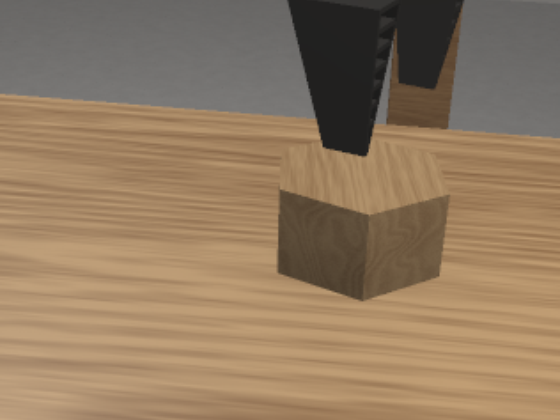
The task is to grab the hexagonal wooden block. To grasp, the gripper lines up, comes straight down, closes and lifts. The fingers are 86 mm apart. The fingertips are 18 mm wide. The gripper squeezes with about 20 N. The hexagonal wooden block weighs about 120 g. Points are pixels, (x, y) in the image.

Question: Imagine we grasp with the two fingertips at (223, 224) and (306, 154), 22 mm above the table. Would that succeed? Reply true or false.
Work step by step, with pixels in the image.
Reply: Way in: clear.
The fingers overlap it by 20 mm from their tips.
They meet a corner or a slope.
That's too steep for friction to hold.
Answer: false
